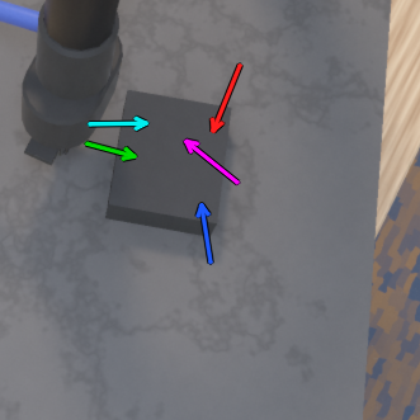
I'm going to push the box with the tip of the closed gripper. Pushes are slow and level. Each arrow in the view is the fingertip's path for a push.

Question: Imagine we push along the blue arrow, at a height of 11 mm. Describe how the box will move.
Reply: It slides, and turns counterclockwise by about 15° (seen from above).
